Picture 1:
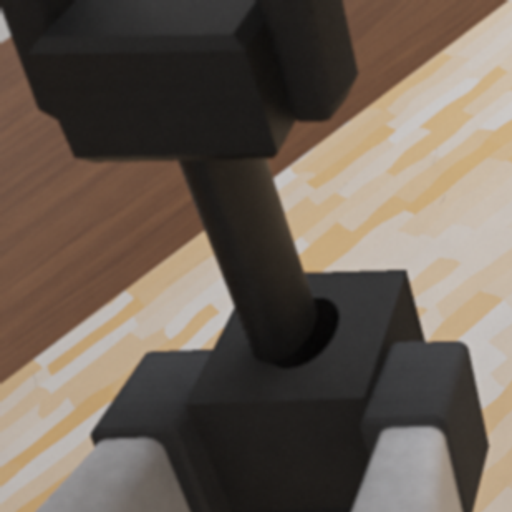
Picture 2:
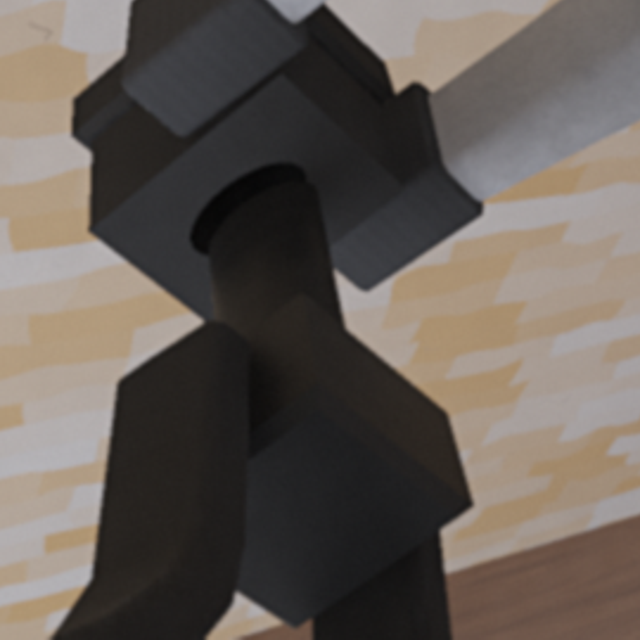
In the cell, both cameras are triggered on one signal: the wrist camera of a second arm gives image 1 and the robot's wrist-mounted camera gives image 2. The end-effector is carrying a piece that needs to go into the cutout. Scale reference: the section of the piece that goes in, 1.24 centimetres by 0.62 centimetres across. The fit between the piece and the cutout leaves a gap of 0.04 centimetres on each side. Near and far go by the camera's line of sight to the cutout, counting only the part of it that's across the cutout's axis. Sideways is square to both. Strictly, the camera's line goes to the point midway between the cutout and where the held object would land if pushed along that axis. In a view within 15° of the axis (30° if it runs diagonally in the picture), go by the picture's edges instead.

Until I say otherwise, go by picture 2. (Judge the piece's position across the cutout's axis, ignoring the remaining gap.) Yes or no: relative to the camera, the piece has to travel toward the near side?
Yes
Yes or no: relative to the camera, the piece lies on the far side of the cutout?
Yes
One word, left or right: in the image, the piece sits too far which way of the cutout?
right
